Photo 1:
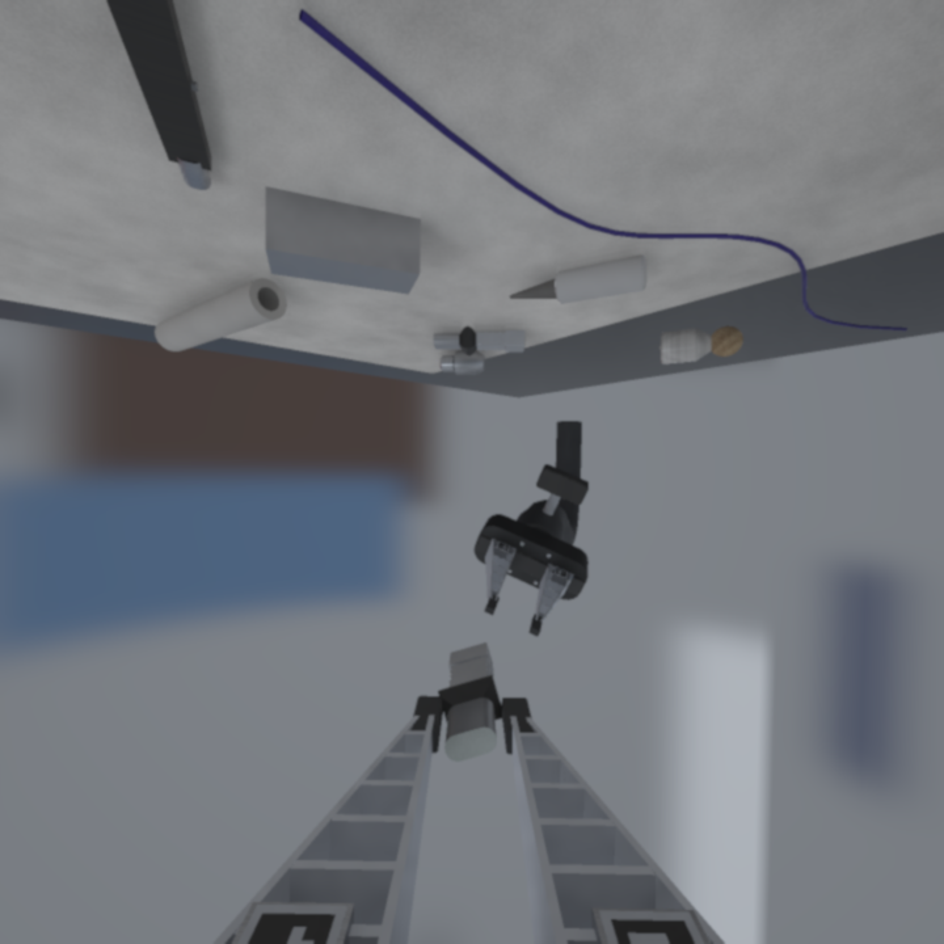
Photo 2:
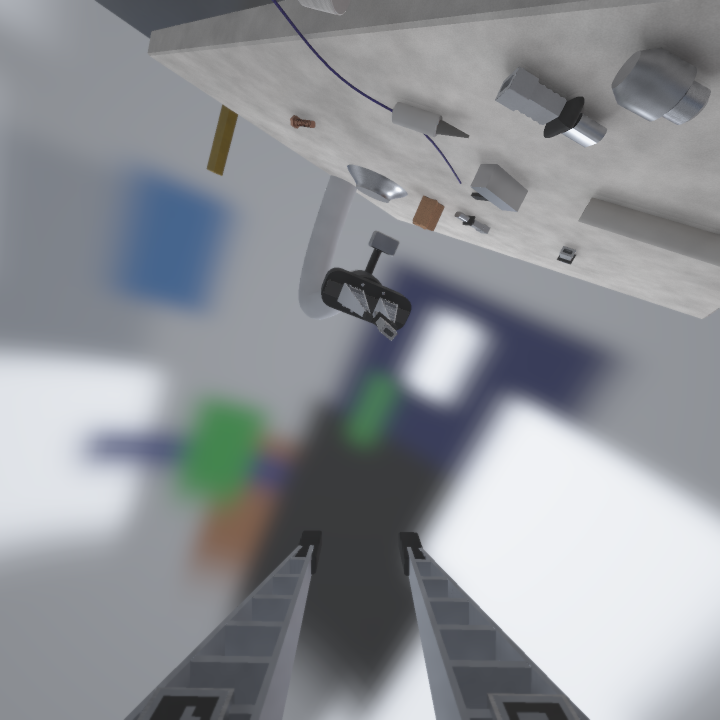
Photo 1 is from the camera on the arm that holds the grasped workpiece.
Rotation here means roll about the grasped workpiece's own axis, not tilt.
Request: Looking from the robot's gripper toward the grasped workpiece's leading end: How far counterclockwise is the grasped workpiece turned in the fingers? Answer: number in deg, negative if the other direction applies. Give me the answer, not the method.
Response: 17

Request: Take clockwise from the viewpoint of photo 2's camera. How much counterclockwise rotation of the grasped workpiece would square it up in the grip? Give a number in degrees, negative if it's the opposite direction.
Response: 17

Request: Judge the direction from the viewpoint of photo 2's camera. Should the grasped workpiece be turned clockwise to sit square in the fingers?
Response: no
